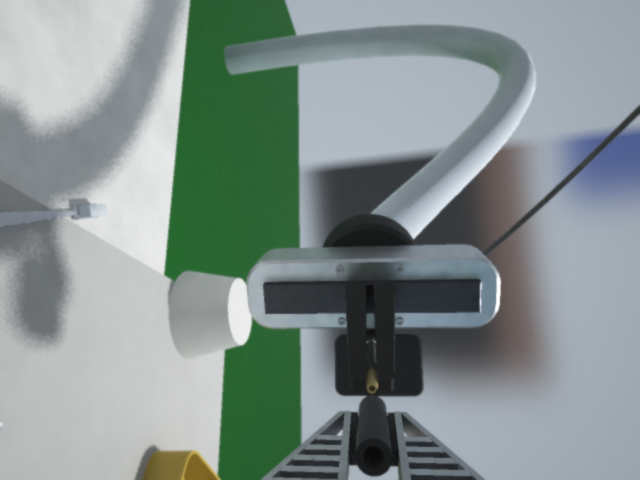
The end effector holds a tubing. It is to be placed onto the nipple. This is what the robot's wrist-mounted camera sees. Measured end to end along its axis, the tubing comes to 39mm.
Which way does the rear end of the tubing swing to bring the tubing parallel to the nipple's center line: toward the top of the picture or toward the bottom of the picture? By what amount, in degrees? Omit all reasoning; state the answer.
0.0°
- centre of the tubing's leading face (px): (372, 409)
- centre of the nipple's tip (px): (372, 388)
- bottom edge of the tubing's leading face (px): (372, 423)
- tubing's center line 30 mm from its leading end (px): (373, 443)
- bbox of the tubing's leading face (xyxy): [358, 395, 386, 422]
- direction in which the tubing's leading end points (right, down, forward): [0.10, 0.07, 0.99]
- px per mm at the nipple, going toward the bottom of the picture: 2.8
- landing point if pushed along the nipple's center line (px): (372, 388)
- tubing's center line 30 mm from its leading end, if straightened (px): (373, 443)
